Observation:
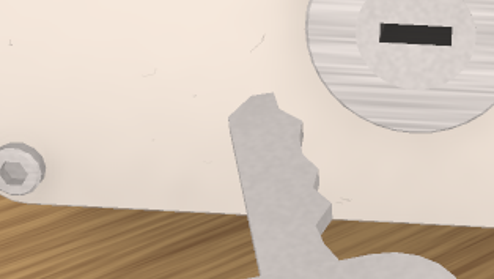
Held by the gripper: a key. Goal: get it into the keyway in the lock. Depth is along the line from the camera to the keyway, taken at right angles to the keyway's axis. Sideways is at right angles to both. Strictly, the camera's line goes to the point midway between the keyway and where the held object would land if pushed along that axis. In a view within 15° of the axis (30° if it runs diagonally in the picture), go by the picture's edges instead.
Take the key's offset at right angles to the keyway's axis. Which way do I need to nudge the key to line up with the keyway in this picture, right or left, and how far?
Right, 13.4 mm
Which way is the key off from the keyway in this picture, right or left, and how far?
Left, 13.4 mm
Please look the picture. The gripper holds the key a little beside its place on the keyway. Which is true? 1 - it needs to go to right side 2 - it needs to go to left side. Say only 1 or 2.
1
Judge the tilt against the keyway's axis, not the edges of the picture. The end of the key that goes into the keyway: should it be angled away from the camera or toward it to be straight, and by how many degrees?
Away from the camera, 6°
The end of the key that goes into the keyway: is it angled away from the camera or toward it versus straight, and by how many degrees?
Toward the camera, 6°
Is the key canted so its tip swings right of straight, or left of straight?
Left
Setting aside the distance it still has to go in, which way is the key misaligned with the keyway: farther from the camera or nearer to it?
Farther
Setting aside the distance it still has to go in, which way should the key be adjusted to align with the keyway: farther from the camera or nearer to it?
Nearer
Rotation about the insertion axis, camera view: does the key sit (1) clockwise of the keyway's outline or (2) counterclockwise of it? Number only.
2
